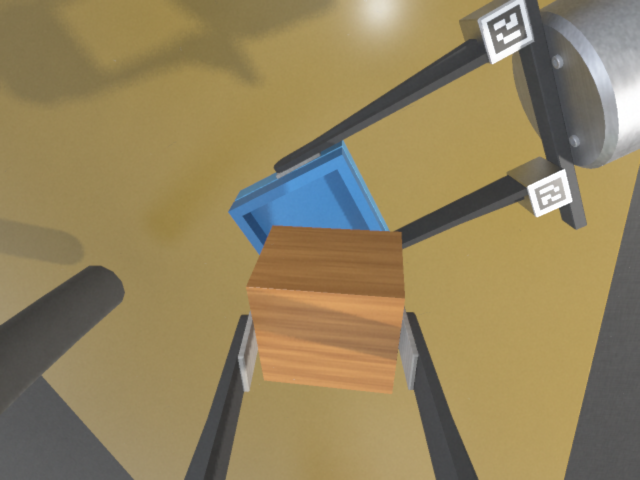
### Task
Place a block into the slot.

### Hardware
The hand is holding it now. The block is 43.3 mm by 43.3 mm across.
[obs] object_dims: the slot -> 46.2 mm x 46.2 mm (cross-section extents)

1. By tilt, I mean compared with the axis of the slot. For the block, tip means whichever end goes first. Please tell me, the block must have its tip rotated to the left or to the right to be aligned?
To the left.

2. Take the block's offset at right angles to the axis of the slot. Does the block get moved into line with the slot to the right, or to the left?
left

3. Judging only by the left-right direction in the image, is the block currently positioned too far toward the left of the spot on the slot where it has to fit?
No

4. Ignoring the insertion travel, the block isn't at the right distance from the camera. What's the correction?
Move it farther from the camera.

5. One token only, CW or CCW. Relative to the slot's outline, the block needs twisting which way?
CCW

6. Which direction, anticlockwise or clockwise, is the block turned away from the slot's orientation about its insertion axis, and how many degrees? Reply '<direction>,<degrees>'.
clockwise,27

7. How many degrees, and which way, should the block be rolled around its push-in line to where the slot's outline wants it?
27° counterclockwise.

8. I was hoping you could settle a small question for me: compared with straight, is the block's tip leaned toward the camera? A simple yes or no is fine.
Yes

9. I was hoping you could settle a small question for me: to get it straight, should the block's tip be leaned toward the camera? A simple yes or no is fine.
No

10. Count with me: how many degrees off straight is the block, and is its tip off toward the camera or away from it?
5 degrees, toward the camera.
